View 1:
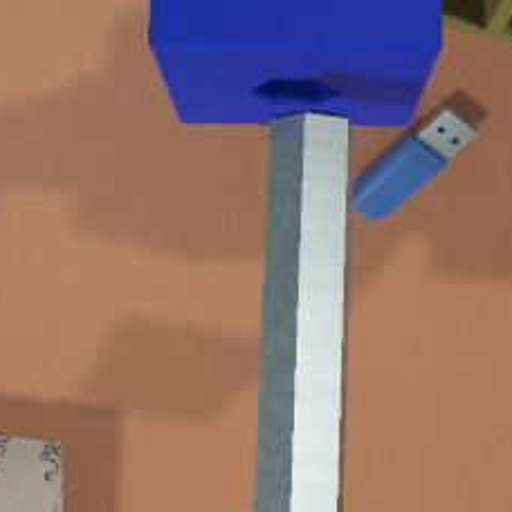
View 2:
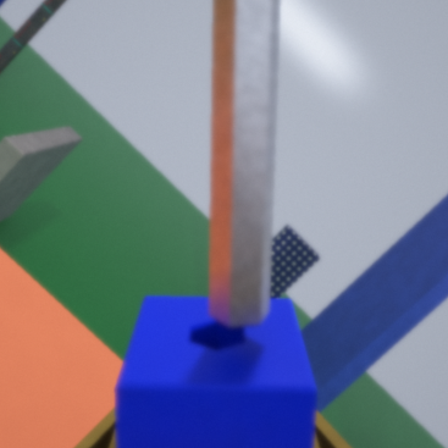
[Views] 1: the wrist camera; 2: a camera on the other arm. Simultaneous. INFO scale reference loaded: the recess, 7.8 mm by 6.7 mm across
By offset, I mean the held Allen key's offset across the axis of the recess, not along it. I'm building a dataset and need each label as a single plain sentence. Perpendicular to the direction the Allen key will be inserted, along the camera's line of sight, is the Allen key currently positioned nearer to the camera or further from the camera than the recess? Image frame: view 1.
It is positioned nearer to the camera.
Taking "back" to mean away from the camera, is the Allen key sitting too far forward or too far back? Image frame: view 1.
too far forward
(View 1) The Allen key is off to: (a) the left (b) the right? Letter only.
b
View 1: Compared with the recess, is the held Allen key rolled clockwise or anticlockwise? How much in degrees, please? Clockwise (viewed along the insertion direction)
19.8° clockwise
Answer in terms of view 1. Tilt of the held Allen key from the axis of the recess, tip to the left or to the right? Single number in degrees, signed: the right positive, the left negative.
+1.4
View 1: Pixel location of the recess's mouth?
(295, 92)
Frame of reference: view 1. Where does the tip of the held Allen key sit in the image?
(312, 120)
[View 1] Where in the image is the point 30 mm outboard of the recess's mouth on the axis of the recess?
(290, 456)
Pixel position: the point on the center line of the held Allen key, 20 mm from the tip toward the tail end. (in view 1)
(304, 368)
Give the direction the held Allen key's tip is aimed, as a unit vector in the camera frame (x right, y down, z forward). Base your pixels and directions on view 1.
[0.04, -0.99, 0.15]
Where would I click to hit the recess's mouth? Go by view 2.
(217, 334)
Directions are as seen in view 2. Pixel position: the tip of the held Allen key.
(239, 316)
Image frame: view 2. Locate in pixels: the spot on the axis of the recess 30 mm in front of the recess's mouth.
(222, 83)
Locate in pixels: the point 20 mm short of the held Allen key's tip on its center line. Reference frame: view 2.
(243, 147)
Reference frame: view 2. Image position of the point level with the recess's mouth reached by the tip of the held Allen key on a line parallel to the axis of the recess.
(238, 340)
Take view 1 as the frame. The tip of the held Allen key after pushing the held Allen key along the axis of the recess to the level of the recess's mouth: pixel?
(313, 83)
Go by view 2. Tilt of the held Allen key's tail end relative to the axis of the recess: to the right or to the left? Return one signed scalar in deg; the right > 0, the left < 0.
-0.2
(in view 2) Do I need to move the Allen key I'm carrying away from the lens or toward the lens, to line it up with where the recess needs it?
I need to move it away from the lens.
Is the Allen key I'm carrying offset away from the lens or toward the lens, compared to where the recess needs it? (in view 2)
It's offset toward the lens.
